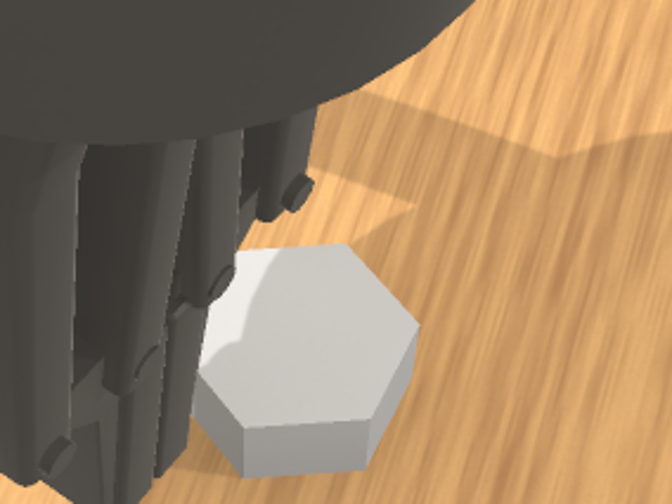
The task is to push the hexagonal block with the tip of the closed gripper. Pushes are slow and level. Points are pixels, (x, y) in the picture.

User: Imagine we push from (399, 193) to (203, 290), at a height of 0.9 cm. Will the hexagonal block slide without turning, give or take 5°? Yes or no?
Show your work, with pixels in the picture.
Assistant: In the picture, it goes mostly left.
The center of mass is at (294, 360). Projected to the push's height, it's at (295, 352).
The push's line passes above the center of mass.
Pushing left, above the center of mass, turns it counterclockwise.
Answer: No
